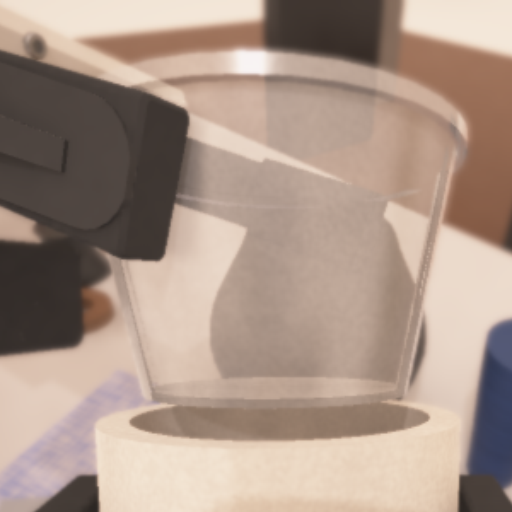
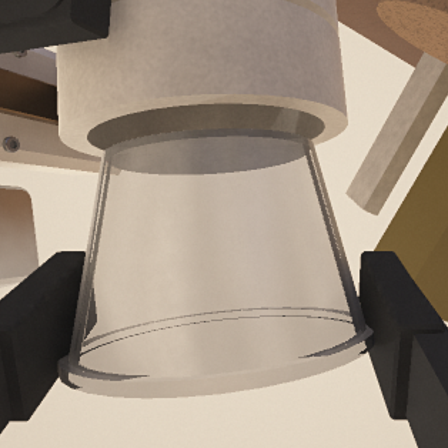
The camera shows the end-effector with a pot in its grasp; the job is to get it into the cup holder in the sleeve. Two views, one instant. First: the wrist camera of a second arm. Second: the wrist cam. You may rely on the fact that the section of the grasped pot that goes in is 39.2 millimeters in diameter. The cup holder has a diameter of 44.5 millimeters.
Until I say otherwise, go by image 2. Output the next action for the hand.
It's lined up and straight, so slide it straight in.
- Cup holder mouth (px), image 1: (283, 414)
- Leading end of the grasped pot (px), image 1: (278, 392)
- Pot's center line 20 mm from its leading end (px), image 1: (276, 258)
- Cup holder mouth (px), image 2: (210, 138)
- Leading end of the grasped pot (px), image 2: (211, 154)
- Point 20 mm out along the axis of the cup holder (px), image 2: (217, 241)
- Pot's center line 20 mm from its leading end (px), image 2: (218, 259)
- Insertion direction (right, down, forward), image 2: [-0.08, -0.99, 0.11]
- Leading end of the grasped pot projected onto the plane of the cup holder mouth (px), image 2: (210, 137)
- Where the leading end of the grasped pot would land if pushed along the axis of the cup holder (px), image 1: (279, 413)
